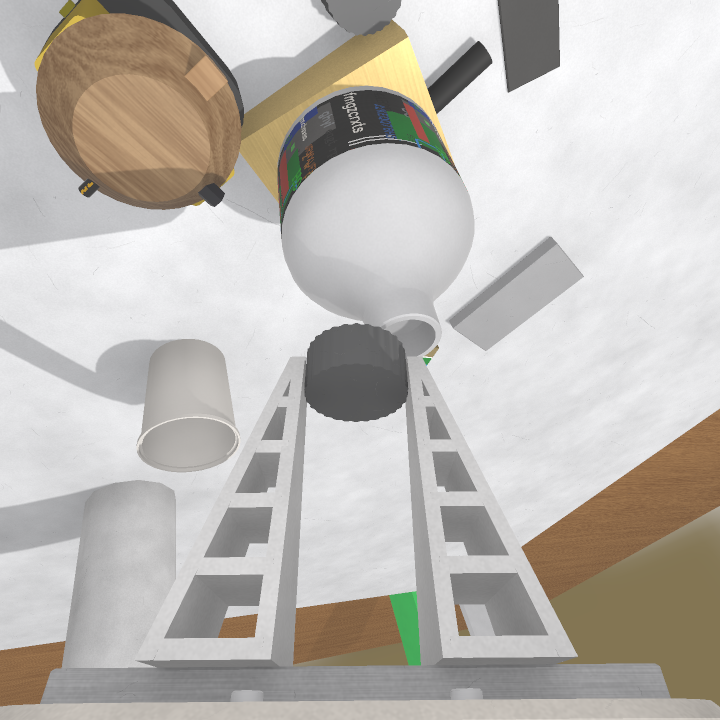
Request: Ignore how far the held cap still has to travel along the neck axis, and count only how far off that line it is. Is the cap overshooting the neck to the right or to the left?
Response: left
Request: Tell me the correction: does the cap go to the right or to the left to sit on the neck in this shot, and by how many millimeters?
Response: To the right, 15.5 millimeters
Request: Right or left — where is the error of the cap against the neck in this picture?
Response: Left
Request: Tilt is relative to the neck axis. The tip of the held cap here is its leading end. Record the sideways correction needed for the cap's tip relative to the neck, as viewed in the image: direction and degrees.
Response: Left, 8°
